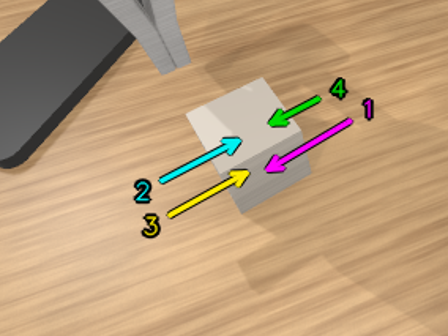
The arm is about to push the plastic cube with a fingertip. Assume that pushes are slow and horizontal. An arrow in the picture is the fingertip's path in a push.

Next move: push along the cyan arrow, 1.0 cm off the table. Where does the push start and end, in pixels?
From (161, 180) to (238, 140)

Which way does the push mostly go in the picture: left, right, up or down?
right

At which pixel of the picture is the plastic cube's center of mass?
(251, 145)

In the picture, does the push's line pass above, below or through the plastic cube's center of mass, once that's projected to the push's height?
Above it

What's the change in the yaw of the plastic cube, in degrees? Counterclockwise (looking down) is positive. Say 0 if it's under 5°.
-19
